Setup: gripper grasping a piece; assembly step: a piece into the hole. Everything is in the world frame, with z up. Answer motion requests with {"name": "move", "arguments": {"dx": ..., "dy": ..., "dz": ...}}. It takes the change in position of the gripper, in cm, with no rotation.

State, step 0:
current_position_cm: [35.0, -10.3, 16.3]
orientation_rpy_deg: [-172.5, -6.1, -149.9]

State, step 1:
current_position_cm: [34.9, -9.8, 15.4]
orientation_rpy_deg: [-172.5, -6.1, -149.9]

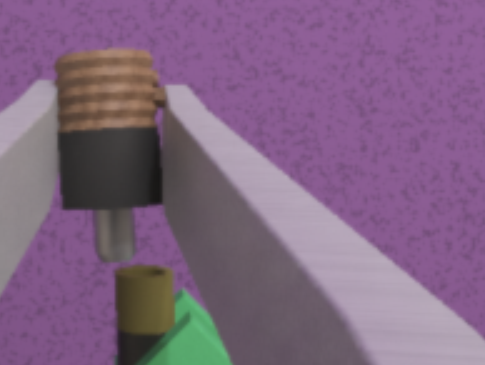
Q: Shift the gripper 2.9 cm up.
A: {"name": "move", "arguments": {"dx": 0.0, "dy": 0.0, "dz": 2.9}}
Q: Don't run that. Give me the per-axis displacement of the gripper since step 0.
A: [-0.1, 0.5, -0.9]
